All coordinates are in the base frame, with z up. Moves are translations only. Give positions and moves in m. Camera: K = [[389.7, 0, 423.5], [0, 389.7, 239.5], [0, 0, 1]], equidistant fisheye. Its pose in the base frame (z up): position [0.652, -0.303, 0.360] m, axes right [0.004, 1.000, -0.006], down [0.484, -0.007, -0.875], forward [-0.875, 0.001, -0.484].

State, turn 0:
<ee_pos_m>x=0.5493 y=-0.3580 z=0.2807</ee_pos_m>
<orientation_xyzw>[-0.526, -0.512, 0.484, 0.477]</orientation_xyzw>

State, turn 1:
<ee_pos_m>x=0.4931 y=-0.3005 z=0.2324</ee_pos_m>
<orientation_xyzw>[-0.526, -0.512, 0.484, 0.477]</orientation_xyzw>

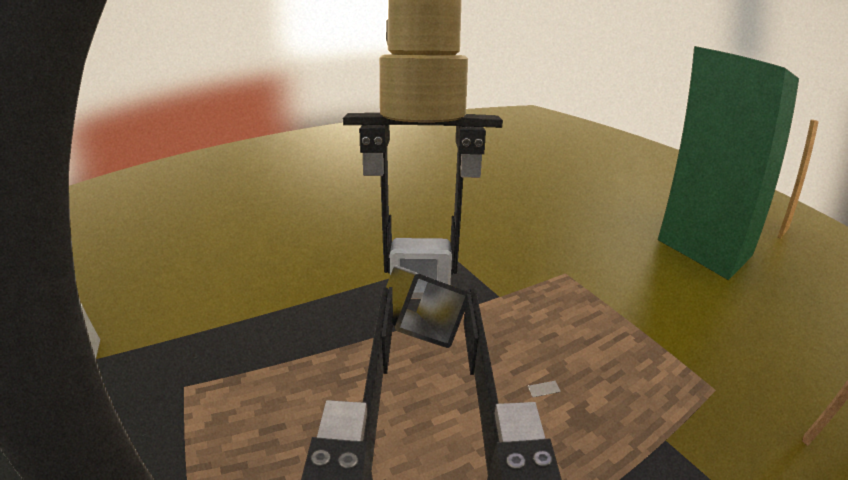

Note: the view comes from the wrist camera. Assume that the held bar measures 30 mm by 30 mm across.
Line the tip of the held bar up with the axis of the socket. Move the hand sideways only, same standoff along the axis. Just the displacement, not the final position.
x=0.0000 y=0.0084 z=0.0013

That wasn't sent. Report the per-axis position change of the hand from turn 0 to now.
x=-0.0562 y=0.0575 z=-0.0483
